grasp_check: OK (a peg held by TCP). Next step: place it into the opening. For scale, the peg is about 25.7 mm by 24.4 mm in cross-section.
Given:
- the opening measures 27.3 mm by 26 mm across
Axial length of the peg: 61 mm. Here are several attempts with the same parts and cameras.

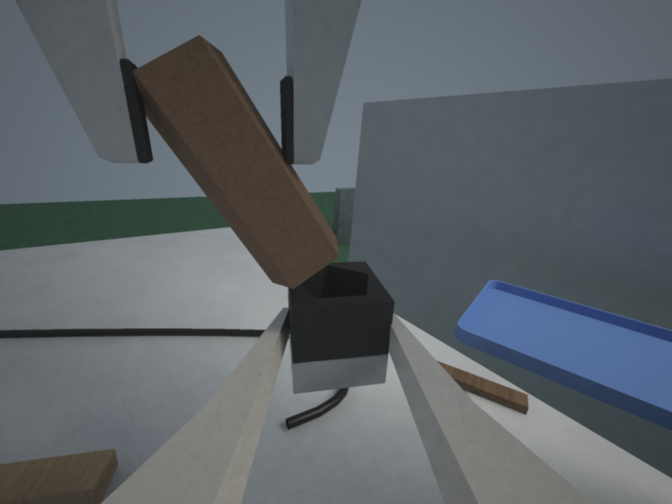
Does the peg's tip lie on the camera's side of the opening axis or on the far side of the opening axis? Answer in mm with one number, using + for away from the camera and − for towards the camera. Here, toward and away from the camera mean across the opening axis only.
-8

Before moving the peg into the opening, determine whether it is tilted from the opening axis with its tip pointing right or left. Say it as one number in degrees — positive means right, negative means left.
32

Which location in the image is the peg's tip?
(307, 262)

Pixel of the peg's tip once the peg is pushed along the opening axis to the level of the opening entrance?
(307, 291)

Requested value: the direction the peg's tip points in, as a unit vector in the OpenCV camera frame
[0.50, 0.79, 0.35]

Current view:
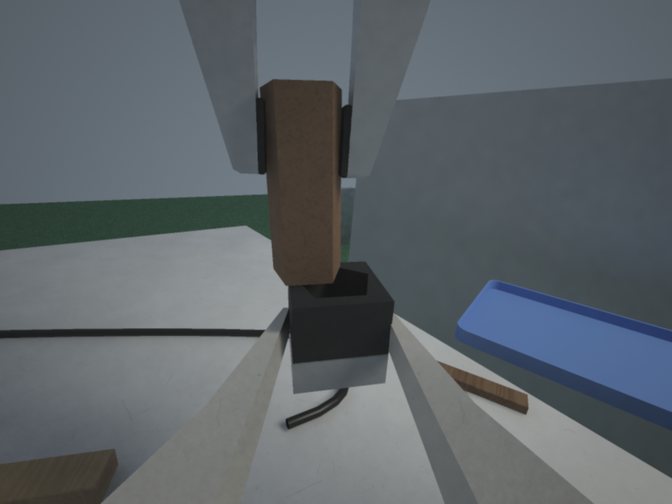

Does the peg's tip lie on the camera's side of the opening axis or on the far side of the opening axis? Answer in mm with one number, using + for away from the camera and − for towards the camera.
6

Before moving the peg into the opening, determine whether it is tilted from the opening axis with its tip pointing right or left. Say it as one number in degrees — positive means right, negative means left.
2

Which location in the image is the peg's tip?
(307, 271)

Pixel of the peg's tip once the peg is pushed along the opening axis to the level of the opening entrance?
(307, 273)

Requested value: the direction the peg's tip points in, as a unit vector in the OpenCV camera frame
[0.00, 0.94, 0.35]

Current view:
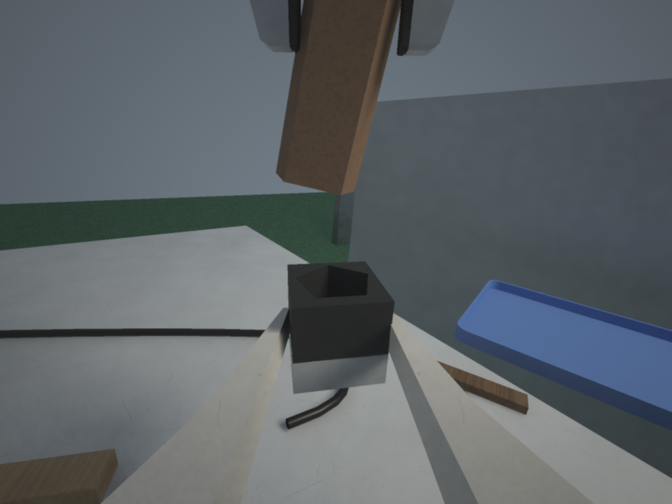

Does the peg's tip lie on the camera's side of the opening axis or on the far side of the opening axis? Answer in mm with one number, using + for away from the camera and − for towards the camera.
-2

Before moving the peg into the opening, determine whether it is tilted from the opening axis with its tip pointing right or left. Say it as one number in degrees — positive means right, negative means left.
-11

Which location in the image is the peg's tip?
(314, 183)

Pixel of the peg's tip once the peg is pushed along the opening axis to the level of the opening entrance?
(313, 283)

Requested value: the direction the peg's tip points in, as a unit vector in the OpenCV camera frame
[-0.23, 0.92, 0.32]

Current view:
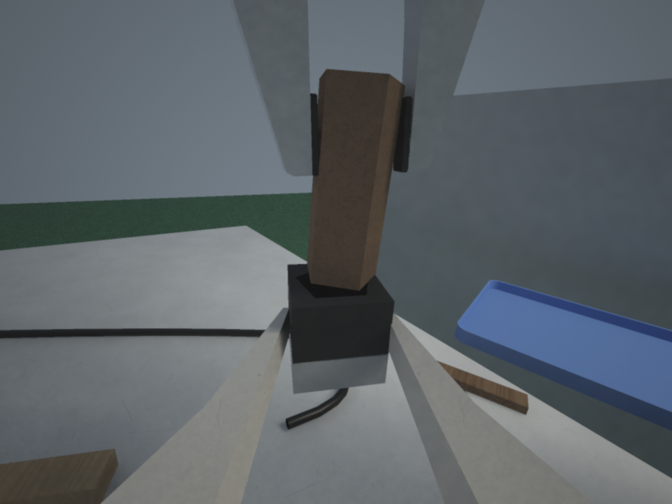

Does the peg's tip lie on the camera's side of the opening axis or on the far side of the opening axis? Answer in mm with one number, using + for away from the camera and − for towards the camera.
1

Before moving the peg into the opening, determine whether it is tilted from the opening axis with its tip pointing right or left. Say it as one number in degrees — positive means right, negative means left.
-4

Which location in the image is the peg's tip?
(339, 273)

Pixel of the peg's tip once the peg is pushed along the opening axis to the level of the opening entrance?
(339, 279)

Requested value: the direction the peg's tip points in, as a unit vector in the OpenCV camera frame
[-0.10, 0.93, 0.36]

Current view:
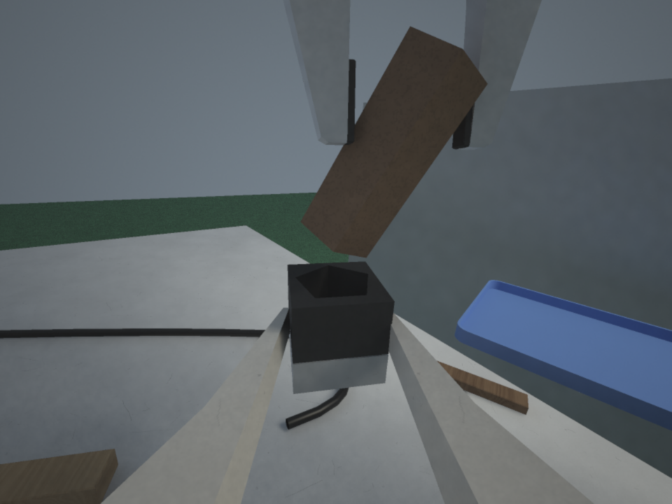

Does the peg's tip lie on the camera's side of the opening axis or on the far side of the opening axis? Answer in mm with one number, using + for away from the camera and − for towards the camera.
4

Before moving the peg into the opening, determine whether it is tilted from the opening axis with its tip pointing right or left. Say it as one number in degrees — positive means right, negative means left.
-28

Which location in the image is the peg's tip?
(334, 235)

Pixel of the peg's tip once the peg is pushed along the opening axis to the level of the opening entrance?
(333, 275)

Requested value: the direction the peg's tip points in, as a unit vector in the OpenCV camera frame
[-0.50, 0.78, 0.37]

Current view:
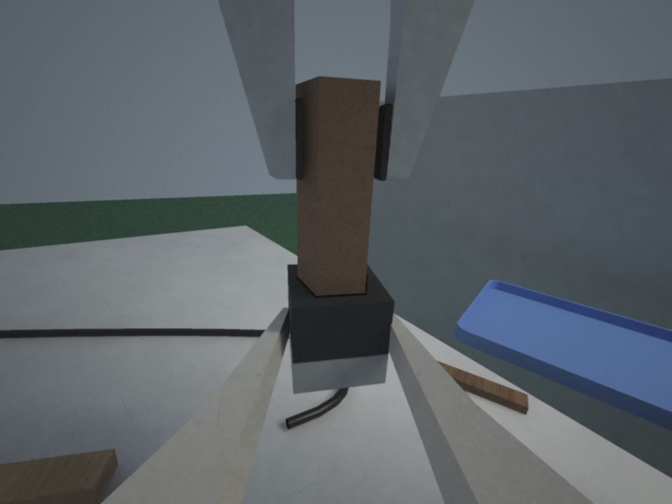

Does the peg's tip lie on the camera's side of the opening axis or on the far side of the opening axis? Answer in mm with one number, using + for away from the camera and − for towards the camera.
0

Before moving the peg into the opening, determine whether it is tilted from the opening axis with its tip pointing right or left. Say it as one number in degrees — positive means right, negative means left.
0

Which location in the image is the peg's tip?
(334, 279)

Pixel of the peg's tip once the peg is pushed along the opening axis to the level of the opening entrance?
(334, 280)

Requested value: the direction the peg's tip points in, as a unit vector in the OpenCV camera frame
[-0.03, 0.94, 0.35]

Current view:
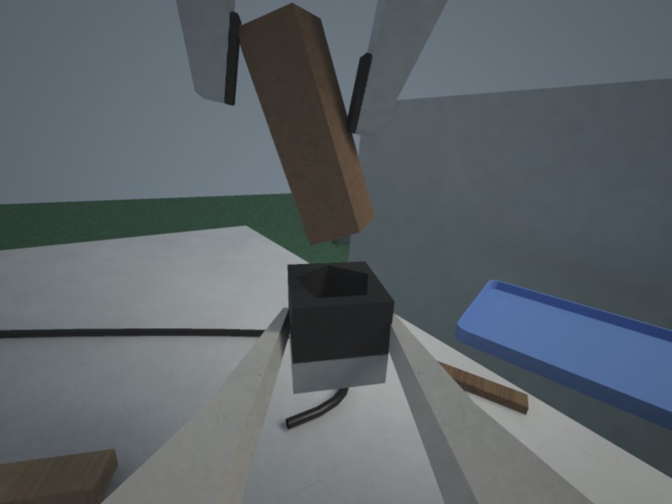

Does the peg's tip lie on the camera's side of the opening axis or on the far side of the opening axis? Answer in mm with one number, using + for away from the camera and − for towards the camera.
3

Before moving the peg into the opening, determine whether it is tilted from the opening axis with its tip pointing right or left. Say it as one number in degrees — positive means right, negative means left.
19

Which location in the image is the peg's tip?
(338, 229)

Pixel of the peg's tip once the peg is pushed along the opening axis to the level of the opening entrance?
(336, 277)

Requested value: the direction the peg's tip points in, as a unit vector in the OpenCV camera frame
[0.30, 0.91, 0.29]

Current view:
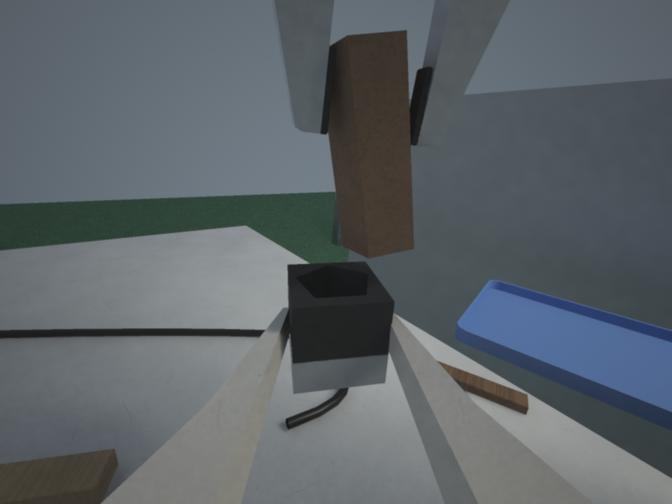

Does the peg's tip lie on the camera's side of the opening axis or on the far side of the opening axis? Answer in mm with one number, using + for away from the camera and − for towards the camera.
8

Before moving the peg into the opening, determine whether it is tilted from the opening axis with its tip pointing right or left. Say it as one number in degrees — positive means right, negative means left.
9

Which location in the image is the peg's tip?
(379, 243)

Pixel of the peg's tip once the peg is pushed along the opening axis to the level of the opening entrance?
(377, 274)

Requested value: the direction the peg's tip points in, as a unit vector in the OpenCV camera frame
[0.13, 0.92, 0.37]
